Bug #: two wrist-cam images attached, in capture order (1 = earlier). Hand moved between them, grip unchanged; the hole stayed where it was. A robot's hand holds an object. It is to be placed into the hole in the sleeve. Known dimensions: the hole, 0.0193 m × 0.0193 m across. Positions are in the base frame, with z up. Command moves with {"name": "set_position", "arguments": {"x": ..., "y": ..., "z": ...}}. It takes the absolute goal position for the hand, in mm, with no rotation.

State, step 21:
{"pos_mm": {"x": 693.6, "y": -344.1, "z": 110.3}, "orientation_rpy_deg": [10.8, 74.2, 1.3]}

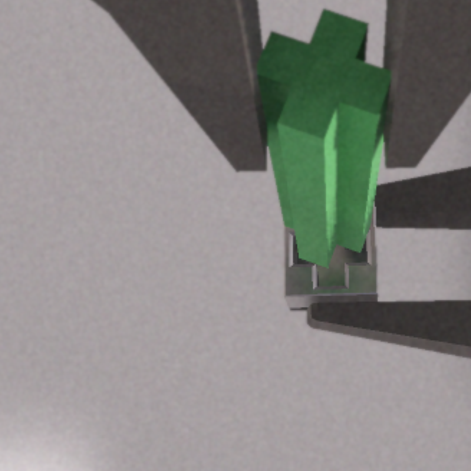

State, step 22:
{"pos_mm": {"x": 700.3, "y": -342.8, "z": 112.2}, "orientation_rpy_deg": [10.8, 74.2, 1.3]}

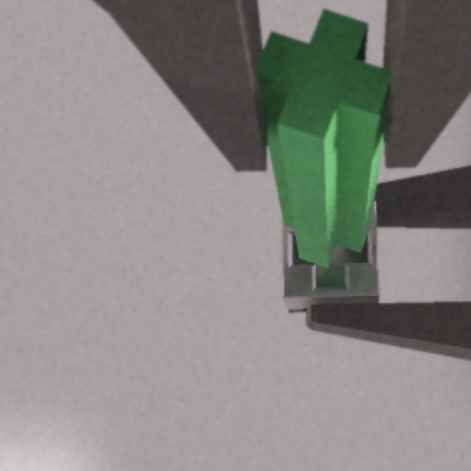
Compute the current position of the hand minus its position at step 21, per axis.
{"x": 6.7, "y": 1.3, "z": 1.9}
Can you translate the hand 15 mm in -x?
{"name": "set_position", "arguments": {"x": 685.3, "y": -342.8, "z": 112.2}}
